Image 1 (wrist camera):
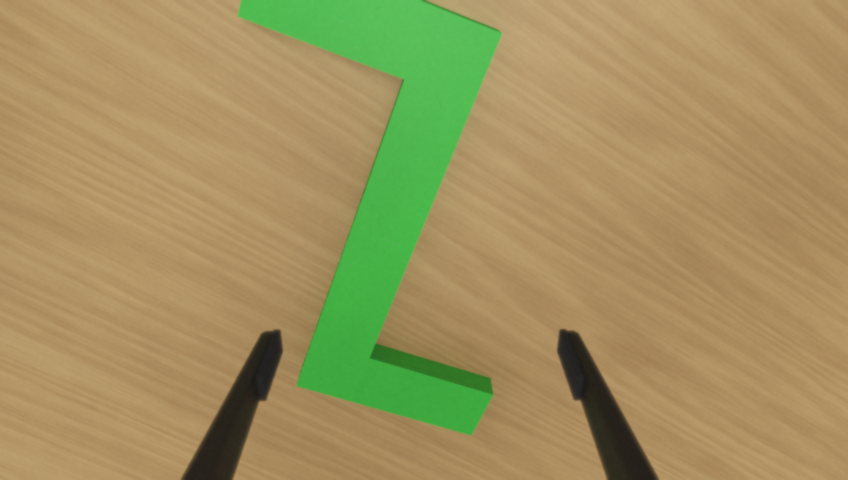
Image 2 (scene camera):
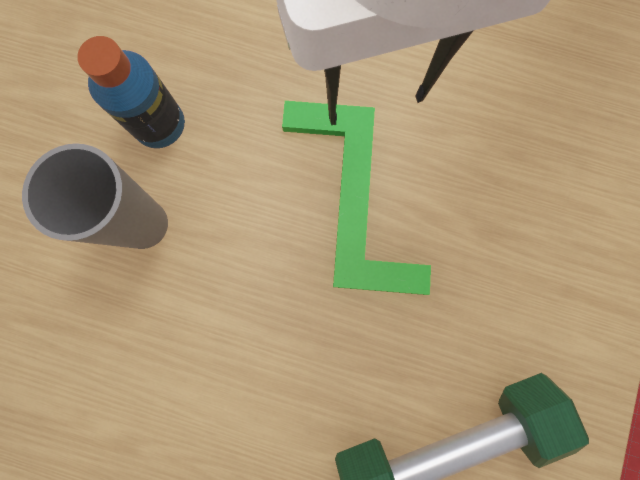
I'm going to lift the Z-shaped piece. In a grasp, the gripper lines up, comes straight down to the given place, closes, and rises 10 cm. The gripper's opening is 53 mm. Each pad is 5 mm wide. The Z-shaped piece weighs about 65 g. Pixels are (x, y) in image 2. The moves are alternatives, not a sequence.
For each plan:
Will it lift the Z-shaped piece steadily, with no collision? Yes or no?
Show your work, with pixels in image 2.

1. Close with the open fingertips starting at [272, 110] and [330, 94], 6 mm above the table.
Way in: clear.
The fingers overlap it by 5 mm from their tips.
They meet a corner or a slope.
That's too steep for friction to hold.
Answer: No

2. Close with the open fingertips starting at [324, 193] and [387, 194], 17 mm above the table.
Way in: clear.
Between the pads: nothing. They close 5 mm short of it.
Answer: No
